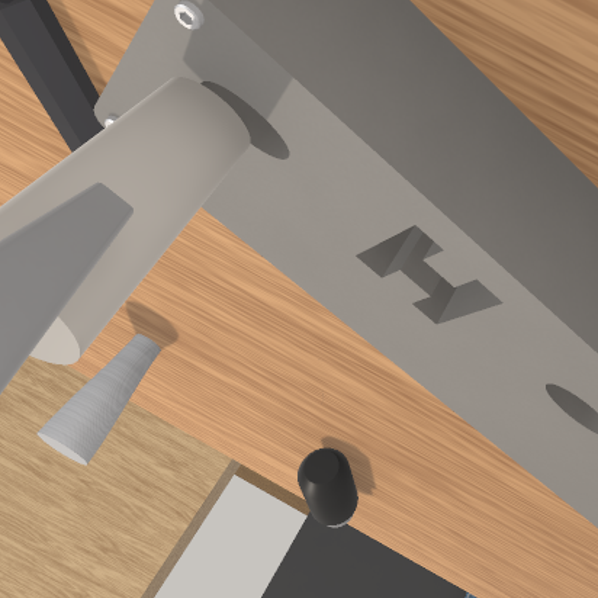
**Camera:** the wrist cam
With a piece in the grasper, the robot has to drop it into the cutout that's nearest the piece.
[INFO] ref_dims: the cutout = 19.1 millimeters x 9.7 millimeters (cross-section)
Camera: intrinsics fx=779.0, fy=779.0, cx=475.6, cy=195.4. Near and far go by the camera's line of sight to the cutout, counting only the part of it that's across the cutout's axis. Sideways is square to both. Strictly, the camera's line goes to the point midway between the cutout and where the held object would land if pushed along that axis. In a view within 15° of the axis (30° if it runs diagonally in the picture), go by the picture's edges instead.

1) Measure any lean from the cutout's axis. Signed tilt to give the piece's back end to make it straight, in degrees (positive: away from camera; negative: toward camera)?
+32°

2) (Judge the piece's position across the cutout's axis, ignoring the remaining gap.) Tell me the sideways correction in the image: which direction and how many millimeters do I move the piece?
Right, 5.0 mm

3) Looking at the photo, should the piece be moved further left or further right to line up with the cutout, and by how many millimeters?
Further right, 5.0 mm

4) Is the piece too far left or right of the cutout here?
left
